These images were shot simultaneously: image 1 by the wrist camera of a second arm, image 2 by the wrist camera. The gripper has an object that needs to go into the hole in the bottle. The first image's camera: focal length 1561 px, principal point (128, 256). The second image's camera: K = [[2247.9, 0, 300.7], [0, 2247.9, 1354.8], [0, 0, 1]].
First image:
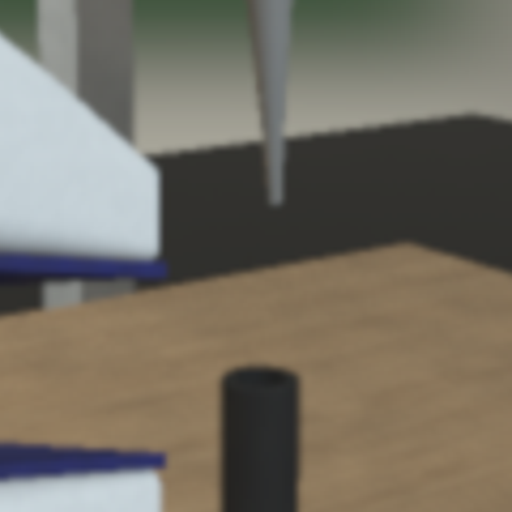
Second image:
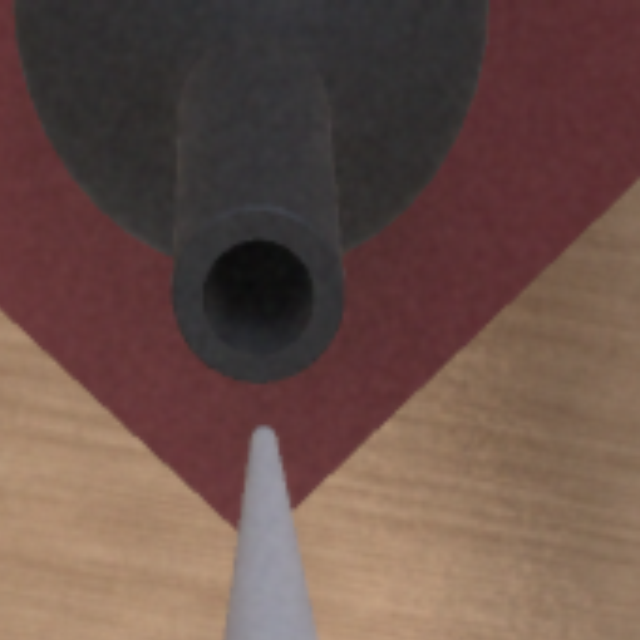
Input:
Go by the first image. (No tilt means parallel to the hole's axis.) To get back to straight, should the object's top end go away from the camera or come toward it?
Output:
Toward
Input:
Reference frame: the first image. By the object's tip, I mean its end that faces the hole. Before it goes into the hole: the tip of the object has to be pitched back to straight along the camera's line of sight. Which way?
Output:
Away from the lens
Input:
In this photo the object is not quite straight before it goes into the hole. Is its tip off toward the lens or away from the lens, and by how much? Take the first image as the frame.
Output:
Toward the lens, 1.9°
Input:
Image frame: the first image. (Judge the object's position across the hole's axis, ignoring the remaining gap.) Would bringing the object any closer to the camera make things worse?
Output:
Yes
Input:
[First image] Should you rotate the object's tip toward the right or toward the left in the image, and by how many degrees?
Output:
Toward the left, 2.6°
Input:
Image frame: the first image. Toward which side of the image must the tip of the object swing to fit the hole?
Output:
Left
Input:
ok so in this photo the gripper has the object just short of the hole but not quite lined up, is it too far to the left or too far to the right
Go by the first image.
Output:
too far to the right
